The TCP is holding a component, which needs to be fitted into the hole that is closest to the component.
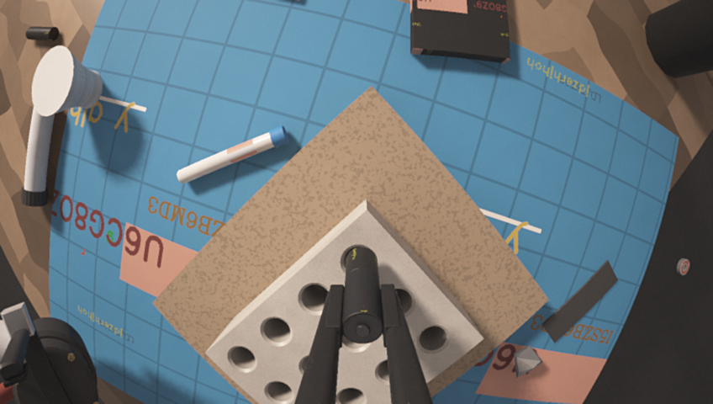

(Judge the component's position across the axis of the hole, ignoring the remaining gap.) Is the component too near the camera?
Yes
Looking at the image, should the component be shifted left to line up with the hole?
Yes
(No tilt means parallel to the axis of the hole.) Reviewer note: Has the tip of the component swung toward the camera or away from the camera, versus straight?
The tip has swung 13° toward the camera.
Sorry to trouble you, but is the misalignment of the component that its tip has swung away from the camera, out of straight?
No
